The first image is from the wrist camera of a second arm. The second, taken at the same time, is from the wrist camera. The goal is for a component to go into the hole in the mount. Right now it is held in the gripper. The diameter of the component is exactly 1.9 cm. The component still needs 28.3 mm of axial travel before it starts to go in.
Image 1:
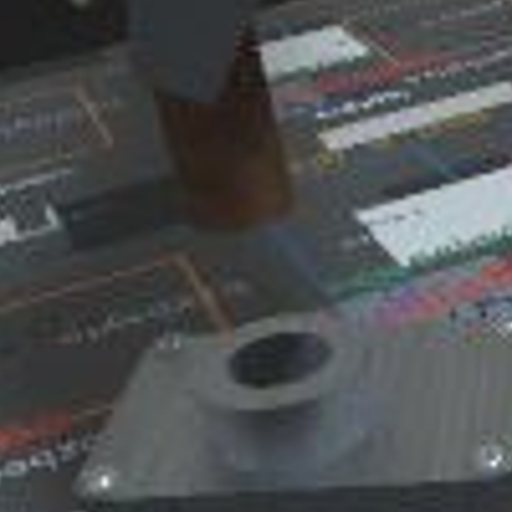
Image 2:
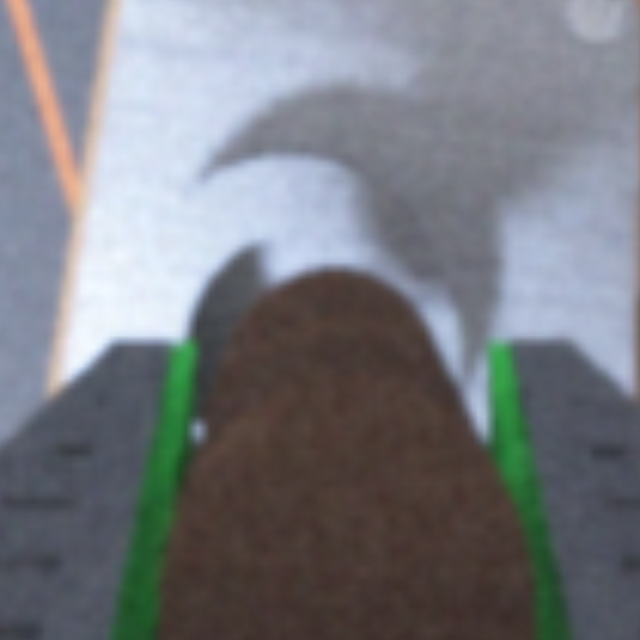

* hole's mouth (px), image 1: [278, 359]
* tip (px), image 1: [242, 210]
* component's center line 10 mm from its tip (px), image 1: [228, 157]
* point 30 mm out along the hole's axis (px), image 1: [240, 212]
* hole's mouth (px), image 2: [285, 355]
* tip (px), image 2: [332, 403]
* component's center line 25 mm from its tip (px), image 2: [338, 474]
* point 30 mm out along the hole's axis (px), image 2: [273, 417]
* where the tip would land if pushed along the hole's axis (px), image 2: [334, 346]
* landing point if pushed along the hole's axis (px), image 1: [277, 346]
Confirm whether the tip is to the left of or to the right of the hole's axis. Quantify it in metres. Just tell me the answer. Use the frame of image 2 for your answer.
0.0047 m right
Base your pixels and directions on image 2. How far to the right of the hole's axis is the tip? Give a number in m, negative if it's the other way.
0.0047
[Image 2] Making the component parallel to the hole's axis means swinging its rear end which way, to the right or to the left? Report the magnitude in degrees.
1° left
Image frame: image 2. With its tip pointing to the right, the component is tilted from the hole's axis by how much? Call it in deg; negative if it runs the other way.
-1
